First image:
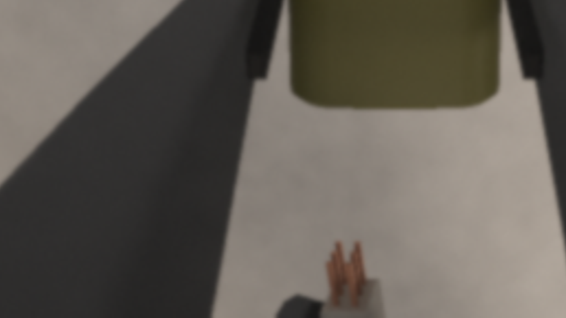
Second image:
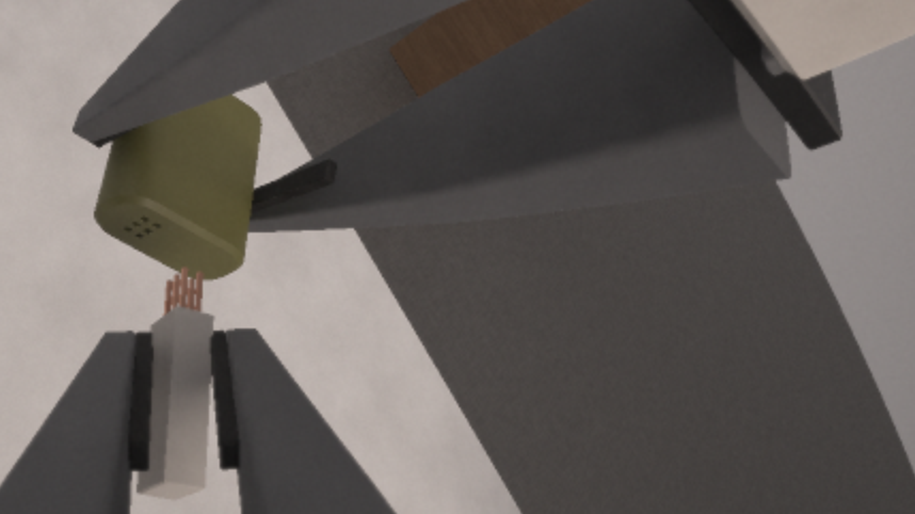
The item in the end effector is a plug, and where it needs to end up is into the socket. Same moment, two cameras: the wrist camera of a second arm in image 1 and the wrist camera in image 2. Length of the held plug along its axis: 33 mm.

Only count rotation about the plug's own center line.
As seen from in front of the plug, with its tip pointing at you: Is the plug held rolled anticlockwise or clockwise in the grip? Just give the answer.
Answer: Anticlockwise
